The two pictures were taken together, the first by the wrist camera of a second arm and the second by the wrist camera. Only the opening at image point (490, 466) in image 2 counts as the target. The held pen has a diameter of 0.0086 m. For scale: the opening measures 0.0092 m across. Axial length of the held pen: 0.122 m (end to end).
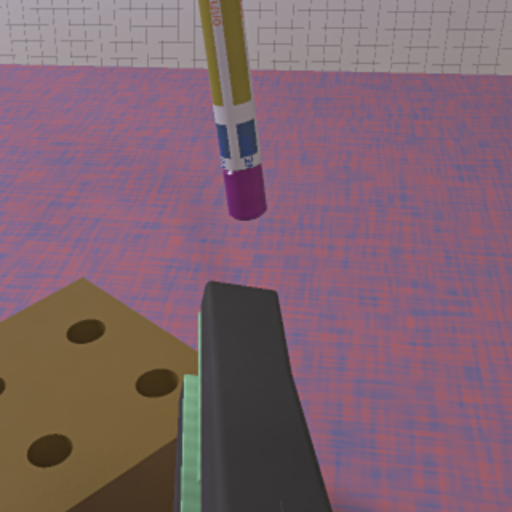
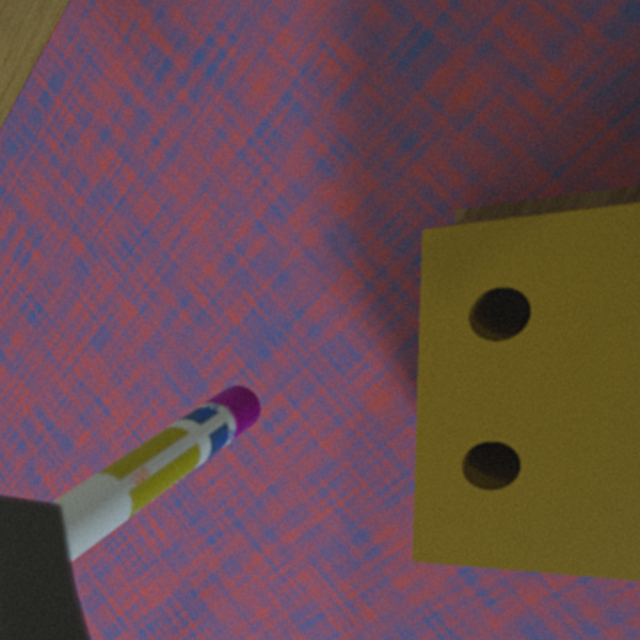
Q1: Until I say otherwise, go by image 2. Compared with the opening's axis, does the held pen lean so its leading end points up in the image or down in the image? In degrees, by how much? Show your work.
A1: Leading end at [240, 405]
50 mm back along its center line: [103, 501]
If it were straight, that would be at [120, 466]
The difference has a component of 39.0 px down in the image
At about 6.31 px/mm, that's 39.0 / 6.31 = 6.2 mm
Its back end leans asin(6.2 / 50) = 7° that way, so its leading end points up in the image
Answer: Up, 7°

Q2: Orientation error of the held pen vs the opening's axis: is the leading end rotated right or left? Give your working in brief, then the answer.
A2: Leading end at [240, 405]
50 mm back along its center line: [103, 501]
If it were straight, that would be at [120, 466]
The difference has a component of 15.3 px left
At about 6.11 px/mm, that's 15.3 / 6.11 = 2.5 mm
Its back end leans asin(2.5 / 50) = 3° that way, so its leading end points right
Answer: Right

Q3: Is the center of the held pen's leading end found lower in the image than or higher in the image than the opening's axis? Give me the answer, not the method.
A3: Higher
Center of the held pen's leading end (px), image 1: [248, 214]
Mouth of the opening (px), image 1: [85, 331]
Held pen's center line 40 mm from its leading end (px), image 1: [224, 31]
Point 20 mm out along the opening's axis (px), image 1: [66, 258]
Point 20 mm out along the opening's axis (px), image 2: [472, 494]
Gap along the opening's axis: 17.2 mm
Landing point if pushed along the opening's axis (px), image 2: [271, 390]
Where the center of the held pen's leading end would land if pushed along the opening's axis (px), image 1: [255, 278]
